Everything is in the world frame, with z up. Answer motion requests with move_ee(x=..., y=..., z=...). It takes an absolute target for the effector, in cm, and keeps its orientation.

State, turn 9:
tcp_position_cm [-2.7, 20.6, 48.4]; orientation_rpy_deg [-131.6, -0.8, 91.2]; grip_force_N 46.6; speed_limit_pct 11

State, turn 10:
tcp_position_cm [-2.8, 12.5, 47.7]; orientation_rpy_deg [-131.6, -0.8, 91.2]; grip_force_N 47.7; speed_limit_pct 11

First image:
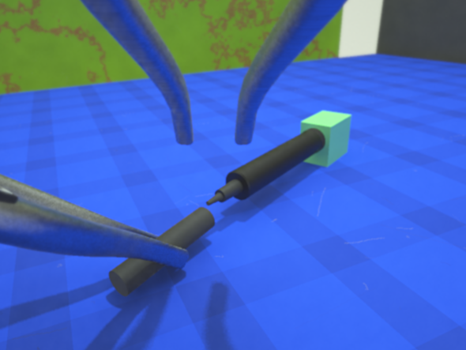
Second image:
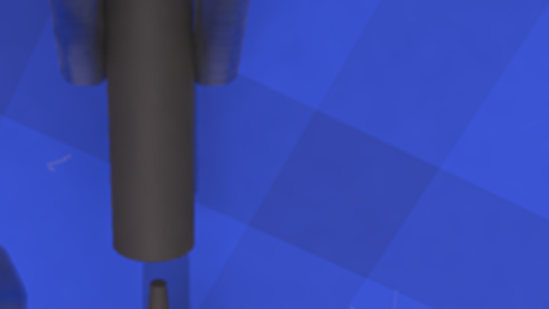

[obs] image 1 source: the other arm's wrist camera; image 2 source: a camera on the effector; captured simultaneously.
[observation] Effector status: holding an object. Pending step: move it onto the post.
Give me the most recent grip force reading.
47.7 N
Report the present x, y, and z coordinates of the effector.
[-2.8, 12.5, 47.7]
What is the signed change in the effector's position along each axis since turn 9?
[-0.1, -8.1, -0.7]
